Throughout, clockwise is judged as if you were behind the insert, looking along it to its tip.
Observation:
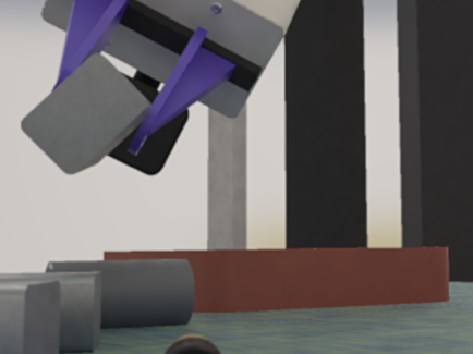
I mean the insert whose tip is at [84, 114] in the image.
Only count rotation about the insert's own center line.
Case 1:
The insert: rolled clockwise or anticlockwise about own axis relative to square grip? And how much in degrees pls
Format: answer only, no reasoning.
Anticlockwise, 18 degrees
